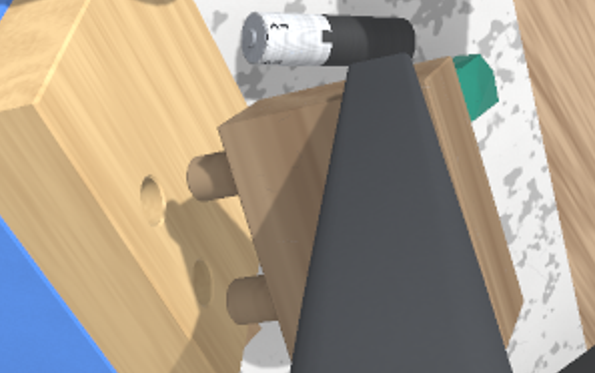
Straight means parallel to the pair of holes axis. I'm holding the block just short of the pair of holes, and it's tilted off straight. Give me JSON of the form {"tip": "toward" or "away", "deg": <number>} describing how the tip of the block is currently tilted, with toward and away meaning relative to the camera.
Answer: {"tip": "away", "deg": 8}

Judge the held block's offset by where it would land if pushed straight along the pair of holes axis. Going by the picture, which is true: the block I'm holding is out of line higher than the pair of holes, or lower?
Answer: lower

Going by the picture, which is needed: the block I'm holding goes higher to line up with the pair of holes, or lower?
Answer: higher

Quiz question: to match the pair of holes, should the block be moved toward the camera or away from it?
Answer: Away from it

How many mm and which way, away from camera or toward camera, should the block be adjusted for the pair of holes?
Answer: 9.0 mm away from the camera.

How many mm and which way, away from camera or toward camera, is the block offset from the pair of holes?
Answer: 9.0 mm toward the camera.

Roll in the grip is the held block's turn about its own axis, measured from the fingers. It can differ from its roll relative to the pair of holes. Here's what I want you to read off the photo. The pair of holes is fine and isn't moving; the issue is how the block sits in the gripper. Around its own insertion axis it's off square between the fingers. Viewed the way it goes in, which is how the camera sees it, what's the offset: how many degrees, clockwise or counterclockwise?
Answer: 26 degrees clockwise

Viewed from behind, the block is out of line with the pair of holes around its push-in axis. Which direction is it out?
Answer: Clockwise

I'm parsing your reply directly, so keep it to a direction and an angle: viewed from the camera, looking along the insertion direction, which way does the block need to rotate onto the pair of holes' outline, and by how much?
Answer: counterclockwise 27°
